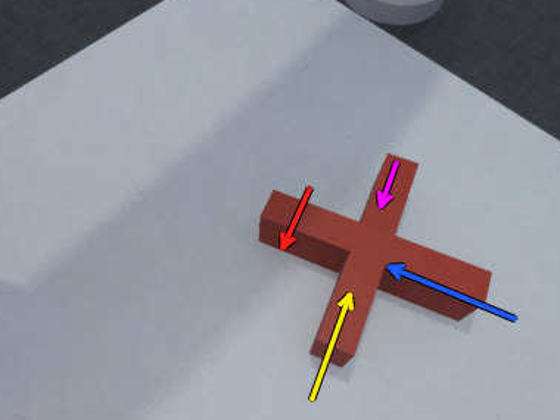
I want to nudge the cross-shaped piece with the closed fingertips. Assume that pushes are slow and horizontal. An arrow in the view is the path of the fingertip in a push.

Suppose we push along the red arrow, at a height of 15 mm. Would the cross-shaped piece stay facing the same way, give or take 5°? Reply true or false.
false

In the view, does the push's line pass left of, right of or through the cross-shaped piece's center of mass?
Left of it

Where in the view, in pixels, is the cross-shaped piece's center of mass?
[365, 255]

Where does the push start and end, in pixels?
From [309, 188] to [283, 247]
